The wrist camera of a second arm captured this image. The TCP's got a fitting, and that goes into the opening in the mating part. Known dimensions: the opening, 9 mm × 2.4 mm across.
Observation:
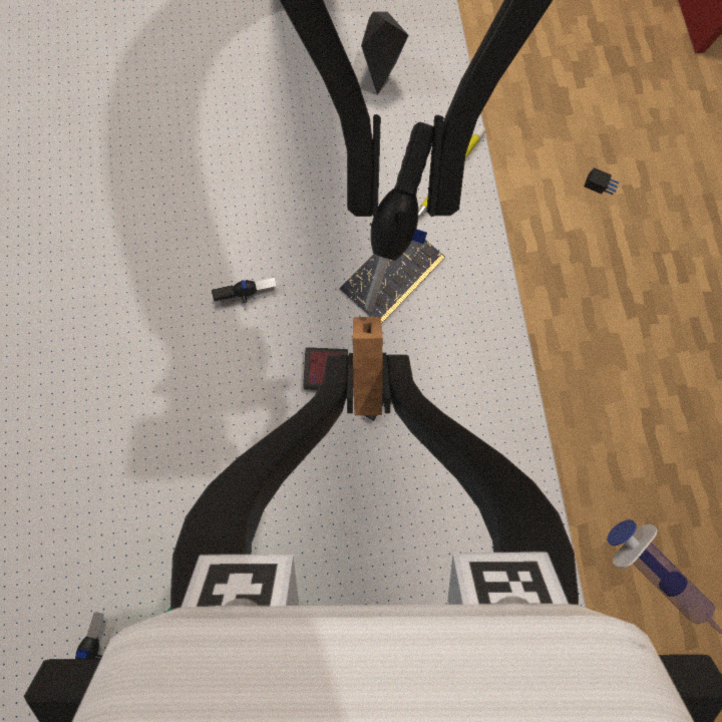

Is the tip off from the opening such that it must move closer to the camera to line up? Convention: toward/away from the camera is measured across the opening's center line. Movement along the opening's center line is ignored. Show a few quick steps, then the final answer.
Tip at (368, 308), opening at (367, 327)
Gap along the axis ≈ 4.1 mm
Pushed straight in, it lands at (368, 320)
Its miss has a component of 7.0 px farther from the camera
Scale that way ≈ 1.24 px/mm
Offset = 7.0 / 1.24 = 5.6 mm
=> yes
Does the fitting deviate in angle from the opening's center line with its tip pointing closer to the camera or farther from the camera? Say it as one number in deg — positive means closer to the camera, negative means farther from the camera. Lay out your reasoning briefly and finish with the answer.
If it were straight, the fitting would be seen about 67° from end-on
It's seen about 79° from end-on
Its rear end leans 79 - 67 = 12° farther from the camera, so its tip points closer to the camera
=> 12
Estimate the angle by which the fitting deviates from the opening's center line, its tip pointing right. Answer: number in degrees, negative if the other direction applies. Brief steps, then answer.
Tip at (368, 308)
50 mm back along its center line: (416, 153)
If it were straight, that would be at (367, 145)
The difference has a component of 51.3 px right
At about 3.41 px/mm, that's 51.3 / 3.41 = 15.0 mm
Its rear end leans asin(15.0 / 50) = 17° that way, so its tip points left
=> -17
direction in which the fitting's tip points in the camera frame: [-0.29, 0.91, 0.29]
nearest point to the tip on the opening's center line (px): (367, 315)
